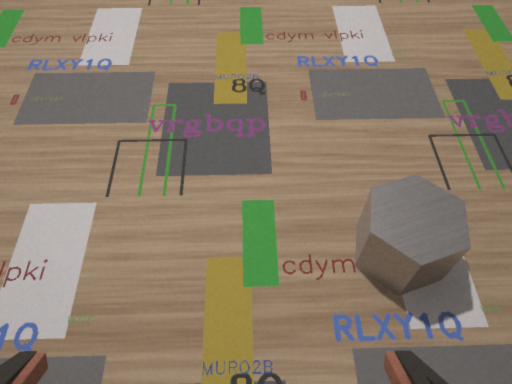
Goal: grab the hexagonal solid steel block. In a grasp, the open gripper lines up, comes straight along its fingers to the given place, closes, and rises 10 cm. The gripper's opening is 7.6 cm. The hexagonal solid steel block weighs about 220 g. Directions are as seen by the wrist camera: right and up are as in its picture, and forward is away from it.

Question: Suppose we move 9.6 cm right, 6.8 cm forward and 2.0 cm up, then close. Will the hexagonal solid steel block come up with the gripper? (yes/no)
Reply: no
